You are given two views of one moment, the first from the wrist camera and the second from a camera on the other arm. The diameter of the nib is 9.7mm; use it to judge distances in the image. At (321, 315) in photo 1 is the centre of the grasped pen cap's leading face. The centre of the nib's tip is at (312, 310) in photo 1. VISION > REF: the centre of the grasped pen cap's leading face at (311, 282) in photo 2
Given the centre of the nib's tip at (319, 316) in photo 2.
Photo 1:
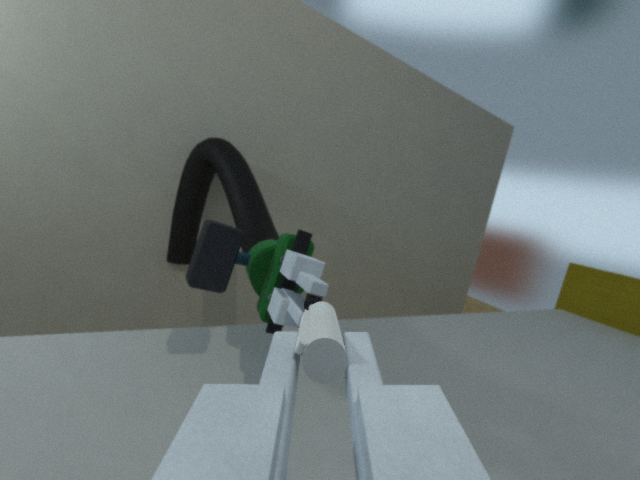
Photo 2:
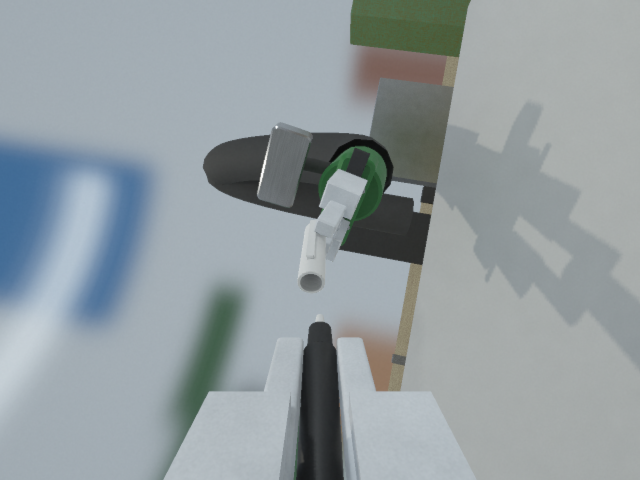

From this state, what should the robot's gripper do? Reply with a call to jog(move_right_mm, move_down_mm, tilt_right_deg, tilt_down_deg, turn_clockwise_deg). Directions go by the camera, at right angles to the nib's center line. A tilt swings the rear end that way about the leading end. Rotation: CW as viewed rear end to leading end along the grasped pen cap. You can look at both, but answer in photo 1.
jog(-5.2, 2.9, -1, -2, 0)
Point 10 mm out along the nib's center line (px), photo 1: (311, 314)
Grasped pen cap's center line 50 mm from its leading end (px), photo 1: (324, 356)
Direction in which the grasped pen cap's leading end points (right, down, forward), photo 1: [-0.01, 0.00, 1.00]
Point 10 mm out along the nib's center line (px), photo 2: (319, 299)
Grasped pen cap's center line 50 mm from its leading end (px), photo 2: (315, 234)
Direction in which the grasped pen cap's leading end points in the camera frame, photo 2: [-0.03, 0.49, -0.87]
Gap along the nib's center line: 26 mm
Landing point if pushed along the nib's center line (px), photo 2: (309, 323)
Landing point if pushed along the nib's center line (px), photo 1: (321, 305)
